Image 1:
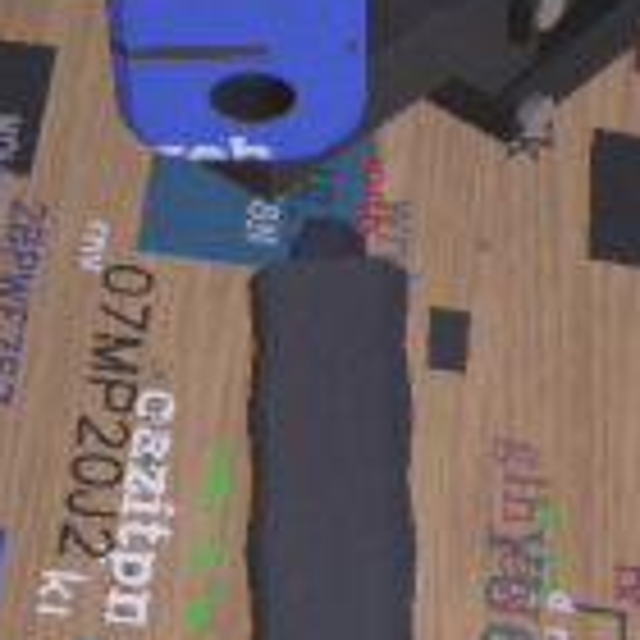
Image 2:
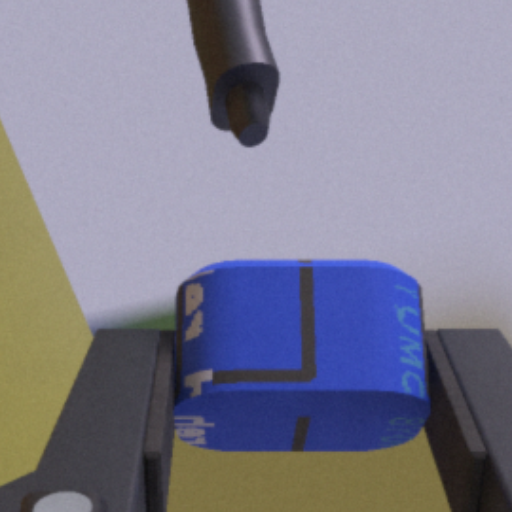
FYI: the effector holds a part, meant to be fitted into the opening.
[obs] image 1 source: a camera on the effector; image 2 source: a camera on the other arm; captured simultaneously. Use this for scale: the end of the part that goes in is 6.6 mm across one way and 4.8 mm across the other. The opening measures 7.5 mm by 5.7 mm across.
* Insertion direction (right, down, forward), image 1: [0.00, -0.88, 0.48]
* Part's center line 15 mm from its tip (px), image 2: [229, 35]
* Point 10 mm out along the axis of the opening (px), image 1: [249, 172]
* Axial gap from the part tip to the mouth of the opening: 17.3 mm
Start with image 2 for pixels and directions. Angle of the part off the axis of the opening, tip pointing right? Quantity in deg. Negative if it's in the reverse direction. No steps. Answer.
11
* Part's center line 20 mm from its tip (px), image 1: [330, 441]
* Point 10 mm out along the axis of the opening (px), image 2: [253, 217]
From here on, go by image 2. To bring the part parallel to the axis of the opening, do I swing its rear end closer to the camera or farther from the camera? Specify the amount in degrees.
1° farther
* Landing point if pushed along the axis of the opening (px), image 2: [254, 266]
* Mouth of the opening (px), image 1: [252, 97]
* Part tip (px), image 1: [328, 231]
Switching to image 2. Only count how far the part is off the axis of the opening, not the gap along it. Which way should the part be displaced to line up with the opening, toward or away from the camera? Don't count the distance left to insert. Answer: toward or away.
away
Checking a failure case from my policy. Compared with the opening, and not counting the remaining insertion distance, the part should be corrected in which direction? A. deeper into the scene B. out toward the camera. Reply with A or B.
A
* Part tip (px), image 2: [253, 135]
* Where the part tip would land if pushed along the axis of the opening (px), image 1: [327, 97]
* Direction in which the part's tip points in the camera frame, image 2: [0.19, 0.91, -0.36]
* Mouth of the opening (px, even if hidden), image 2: [254, 291]
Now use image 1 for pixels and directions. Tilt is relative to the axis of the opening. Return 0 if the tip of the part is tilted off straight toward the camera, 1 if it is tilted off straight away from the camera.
0
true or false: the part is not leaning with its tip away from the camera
true
